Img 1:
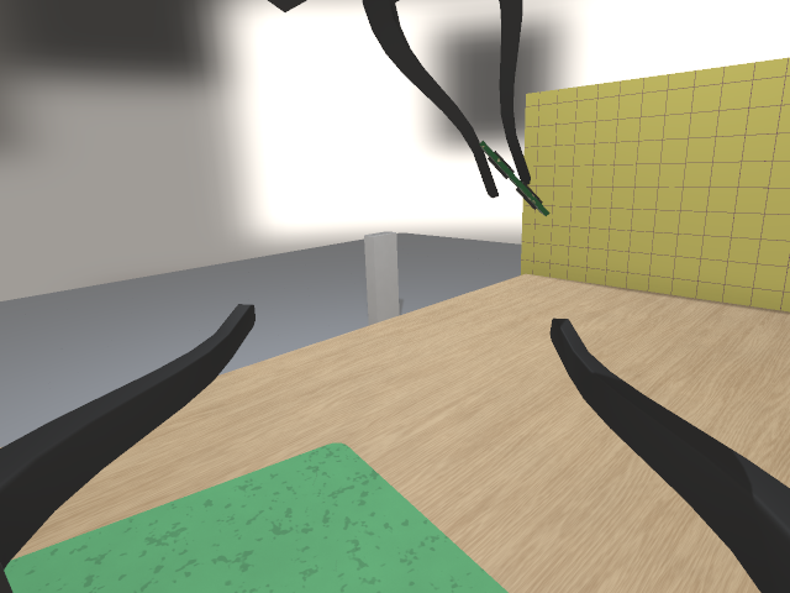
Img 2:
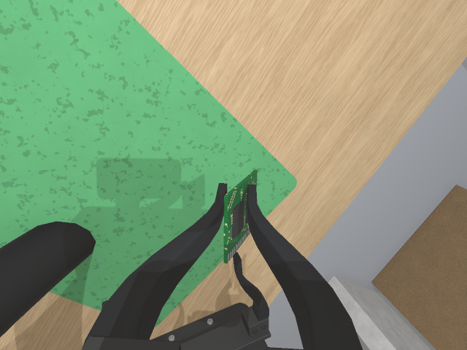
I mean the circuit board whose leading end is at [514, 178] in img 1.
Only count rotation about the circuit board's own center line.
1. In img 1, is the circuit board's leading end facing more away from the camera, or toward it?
toward
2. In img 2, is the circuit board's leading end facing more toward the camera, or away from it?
away
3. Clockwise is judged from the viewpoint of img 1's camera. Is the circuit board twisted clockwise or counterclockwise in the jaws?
counterclockwise
